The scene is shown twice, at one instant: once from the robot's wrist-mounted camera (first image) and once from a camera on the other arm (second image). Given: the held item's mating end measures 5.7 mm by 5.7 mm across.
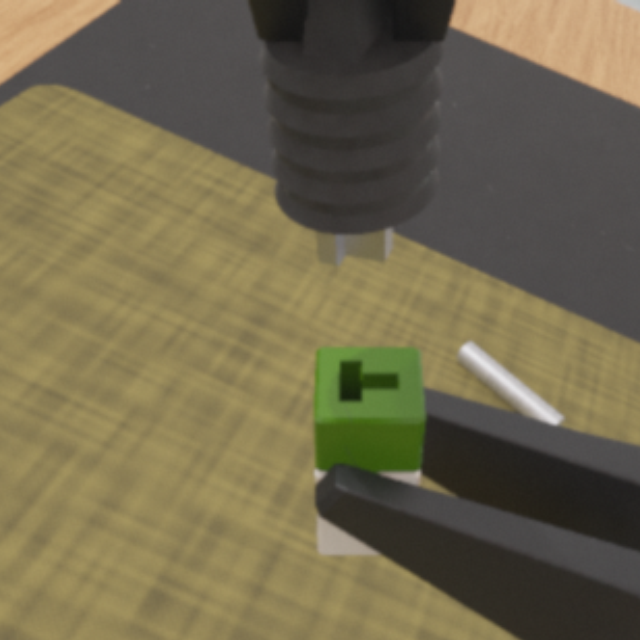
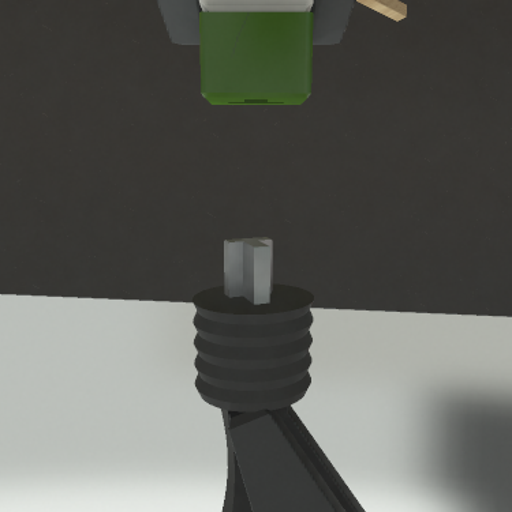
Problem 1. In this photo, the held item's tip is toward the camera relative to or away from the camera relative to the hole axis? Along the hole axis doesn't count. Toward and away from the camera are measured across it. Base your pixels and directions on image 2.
Away
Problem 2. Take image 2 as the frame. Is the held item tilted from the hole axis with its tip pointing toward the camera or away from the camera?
Toward
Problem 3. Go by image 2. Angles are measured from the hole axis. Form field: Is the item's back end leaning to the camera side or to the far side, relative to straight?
The back end leans 2° to the far side.
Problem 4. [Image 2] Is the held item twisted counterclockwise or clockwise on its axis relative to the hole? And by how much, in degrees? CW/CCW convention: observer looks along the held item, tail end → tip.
Clockwise, 20°
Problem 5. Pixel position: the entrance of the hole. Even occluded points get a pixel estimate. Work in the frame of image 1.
[369, 381]
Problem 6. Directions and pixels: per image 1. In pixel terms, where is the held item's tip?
[359, 251]
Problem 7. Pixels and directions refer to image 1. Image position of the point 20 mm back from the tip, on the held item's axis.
[351, 21]
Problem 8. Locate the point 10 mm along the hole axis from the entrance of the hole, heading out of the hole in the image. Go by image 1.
[371, 304]
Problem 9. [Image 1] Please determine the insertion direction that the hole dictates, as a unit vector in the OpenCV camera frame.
[0.00, 0.64, 0.77]
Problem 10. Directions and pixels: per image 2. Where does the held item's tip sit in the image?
[253, 242]
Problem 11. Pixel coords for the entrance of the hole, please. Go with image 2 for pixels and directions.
[256, 101]
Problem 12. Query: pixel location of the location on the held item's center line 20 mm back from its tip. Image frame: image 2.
[253, 394]
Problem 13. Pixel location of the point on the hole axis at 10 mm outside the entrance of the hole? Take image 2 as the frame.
[255, 193]
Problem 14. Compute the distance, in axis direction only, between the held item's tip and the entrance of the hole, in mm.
15.8 mm
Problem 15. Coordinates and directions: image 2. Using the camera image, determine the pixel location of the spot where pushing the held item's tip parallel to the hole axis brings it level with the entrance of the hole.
[253, 102]
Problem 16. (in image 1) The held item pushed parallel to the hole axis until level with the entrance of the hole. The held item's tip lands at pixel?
[356, 379]
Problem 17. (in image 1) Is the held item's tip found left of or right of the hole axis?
Left
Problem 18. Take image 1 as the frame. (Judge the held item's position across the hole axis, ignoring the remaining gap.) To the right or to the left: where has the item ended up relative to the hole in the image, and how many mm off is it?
To the left, 1.3 mm
